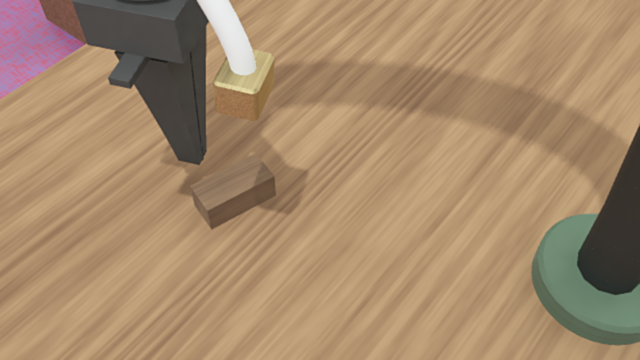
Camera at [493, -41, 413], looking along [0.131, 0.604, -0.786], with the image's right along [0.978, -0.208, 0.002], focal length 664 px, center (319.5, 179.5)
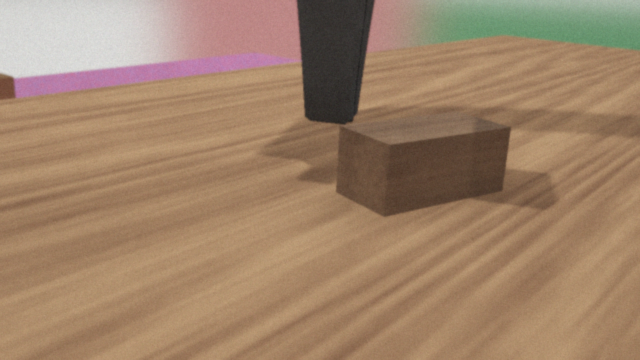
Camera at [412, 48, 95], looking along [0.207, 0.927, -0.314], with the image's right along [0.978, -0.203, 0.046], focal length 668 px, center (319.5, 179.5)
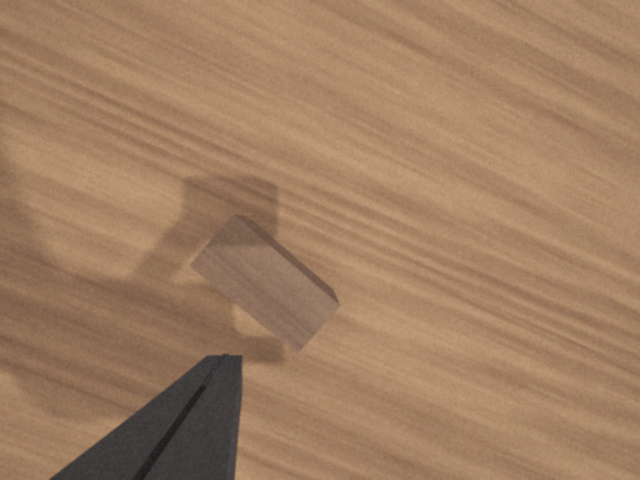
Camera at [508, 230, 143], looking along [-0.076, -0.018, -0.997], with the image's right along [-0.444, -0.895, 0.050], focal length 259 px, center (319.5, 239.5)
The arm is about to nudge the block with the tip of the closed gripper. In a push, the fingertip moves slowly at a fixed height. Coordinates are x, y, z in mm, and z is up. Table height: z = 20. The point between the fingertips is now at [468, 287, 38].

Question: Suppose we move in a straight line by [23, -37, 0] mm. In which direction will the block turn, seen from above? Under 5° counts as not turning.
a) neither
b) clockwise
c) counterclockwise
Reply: c

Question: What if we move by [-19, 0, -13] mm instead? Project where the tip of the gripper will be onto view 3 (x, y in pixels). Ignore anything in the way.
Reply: [253, 390]

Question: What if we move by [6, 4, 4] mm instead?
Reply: [205, 369]

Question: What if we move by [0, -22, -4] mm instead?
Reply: [274, 344]

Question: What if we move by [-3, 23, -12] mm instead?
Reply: [191, 386]

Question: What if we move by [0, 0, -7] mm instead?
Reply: [231, 363]
